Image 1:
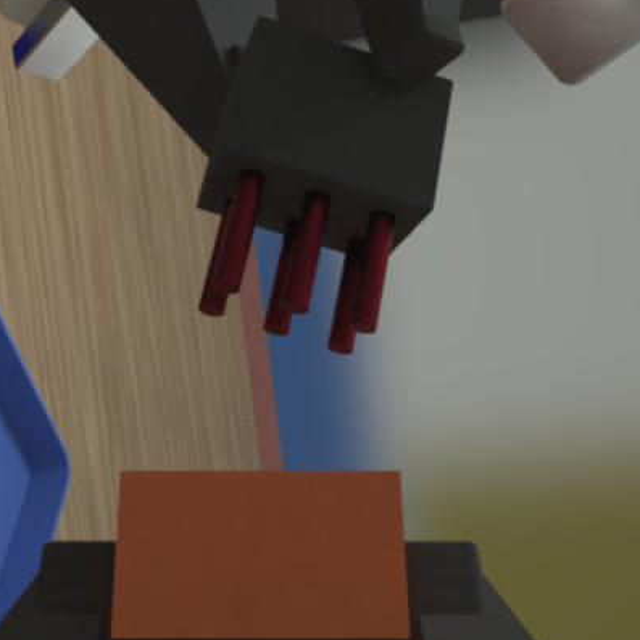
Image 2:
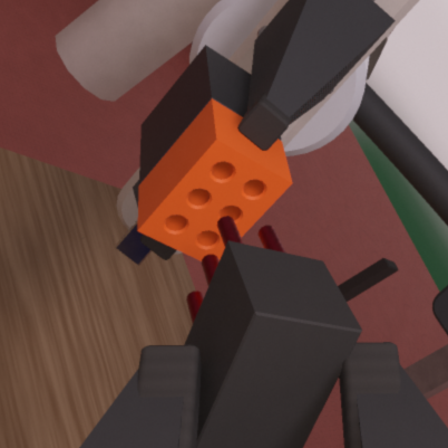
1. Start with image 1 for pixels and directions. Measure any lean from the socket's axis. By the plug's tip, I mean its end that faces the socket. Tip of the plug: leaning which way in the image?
Left
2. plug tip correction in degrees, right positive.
12
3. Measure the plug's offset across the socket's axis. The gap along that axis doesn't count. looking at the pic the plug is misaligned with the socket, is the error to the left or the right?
to the right
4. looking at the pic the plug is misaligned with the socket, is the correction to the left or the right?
to the left
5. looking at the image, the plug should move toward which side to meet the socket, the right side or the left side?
the left side
